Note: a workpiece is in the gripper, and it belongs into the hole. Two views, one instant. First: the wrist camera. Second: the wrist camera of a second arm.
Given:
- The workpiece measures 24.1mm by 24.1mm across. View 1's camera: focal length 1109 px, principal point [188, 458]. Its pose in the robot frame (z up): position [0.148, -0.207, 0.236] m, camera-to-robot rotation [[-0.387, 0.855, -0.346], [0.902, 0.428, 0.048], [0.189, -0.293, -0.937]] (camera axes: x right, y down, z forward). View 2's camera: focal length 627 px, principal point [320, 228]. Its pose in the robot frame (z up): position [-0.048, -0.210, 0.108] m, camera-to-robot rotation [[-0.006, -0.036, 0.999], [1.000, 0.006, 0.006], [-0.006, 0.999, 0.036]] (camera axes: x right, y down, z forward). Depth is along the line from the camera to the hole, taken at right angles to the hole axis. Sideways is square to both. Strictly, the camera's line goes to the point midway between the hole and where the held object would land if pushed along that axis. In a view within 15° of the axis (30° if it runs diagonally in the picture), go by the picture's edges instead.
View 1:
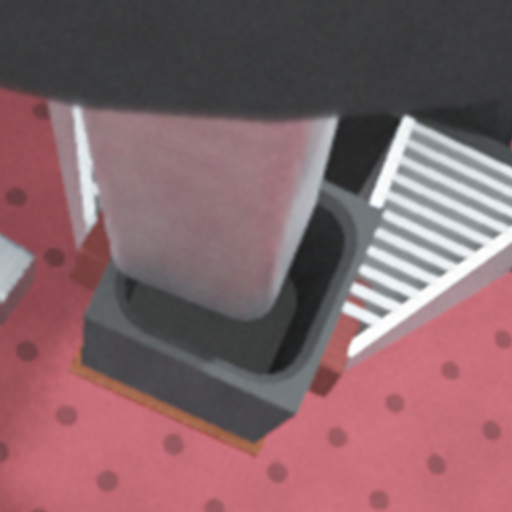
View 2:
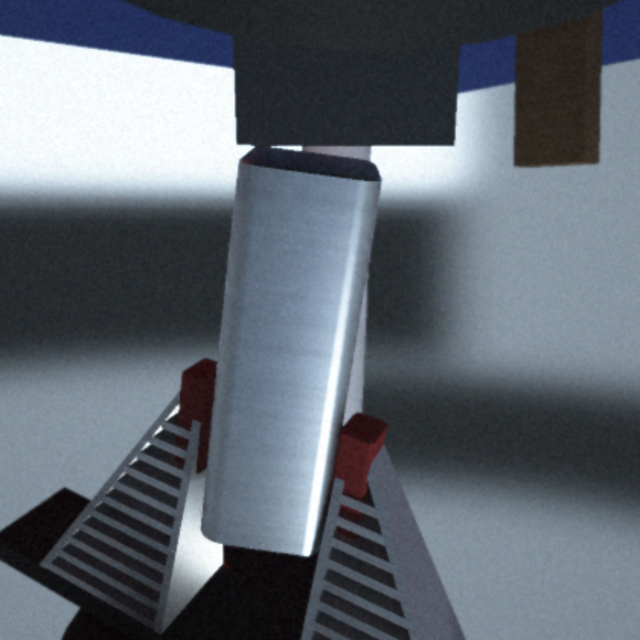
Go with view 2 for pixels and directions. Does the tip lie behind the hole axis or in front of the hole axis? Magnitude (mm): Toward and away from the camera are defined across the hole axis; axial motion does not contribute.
2.4 mm in front
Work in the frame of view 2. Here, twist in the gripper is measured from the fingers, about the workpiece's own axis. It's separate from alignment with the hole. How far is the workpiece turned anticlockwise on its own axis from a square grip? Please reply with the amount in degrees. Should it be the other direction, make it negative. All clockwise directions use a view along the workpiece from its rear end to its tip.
-23
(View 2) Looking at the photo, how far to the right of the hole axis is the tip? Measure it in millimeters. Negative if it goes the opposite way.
-5.3
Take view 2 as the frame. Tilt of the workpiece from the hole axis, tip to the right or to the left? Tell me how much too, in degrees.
8 deg right
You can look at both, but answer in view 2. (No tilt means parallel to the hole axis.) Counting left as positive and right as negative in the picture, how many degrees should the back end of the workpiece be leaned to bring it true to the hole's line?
-8°
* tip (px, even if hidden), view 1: [215, 222]
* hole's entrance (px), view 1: [237, 261]
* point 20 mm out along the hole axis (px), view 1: [261, 218]
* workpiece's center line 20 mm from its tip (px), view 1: [217, 162]
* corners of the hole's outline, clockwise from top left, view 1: [189, 138], [360, 219], [286, 387], [111, 306]
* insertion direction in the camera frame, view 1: [-0.11, 0.10, 0.99]
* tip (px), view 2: [312, 160]
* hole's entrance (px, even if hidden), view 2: [342, 134]
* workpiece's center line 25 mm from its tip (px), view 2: [295, 292]
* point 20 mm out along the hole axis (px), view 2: [341, 242]
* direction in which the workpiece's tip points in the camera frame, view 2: [0.13, -0.96, -0.24]
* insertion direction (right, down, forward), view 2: [0.00, -0.97, -0.25]
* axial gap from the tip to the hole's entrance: 4.3 mm
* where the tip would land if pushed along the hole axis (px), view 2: [312, 136]
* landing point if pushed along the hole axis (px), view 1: [211, 232]
